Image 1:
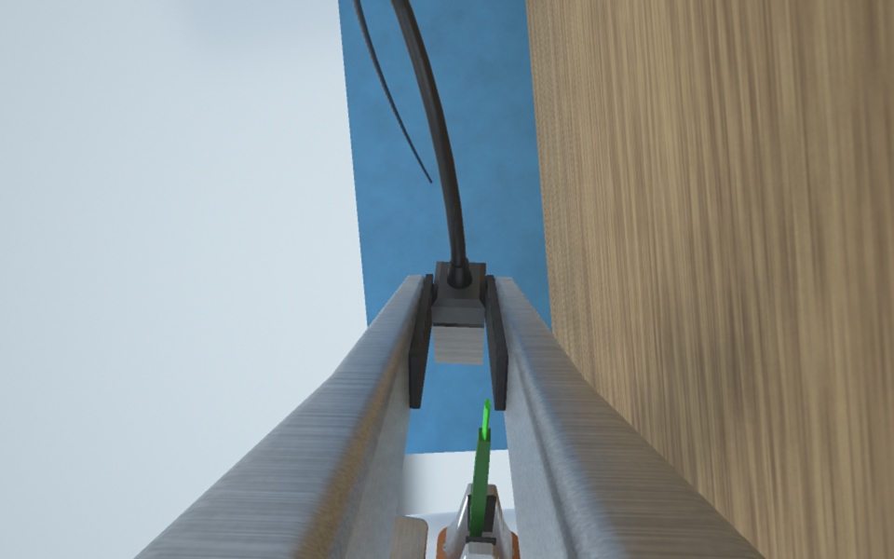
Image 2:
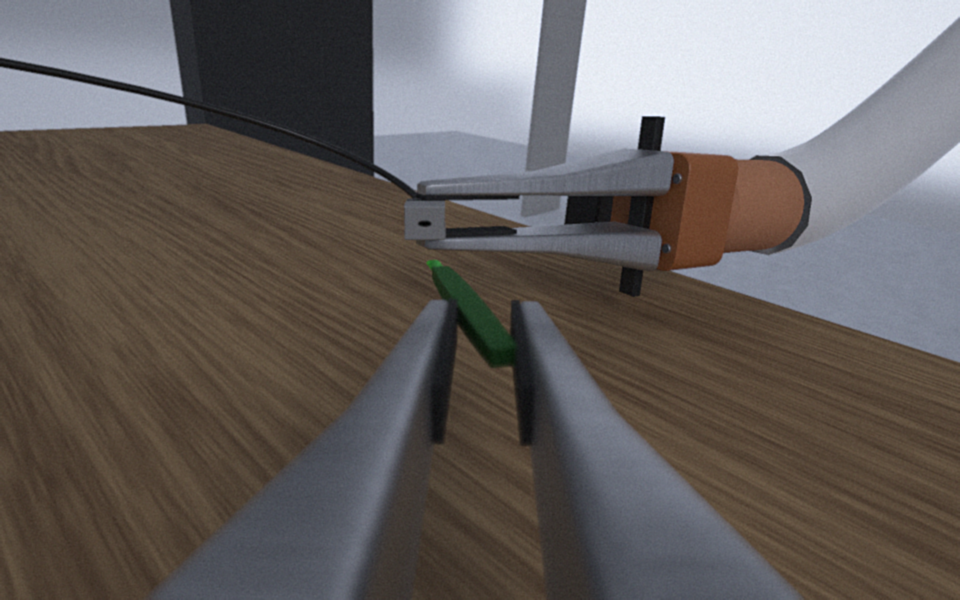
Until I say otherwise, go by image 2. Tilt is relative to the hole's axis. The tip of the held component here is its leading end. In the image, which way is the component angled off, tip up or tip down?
Tip down

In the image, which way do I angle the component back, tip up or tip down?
Tip up

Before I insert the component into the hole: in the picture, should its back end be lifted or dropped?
Dropped

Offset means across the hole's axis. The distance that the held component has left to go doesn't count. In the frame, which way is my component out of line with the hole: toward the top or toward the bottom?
bottom

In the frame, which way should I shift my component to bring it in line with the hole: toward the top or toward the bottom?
top

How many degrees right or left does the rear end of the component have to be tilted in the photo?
10° left.

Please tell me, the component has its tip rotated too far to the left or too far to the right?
Too far to the left.

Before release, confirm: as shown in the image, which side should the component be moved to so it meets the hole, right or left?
Left

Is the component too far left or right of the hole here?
right
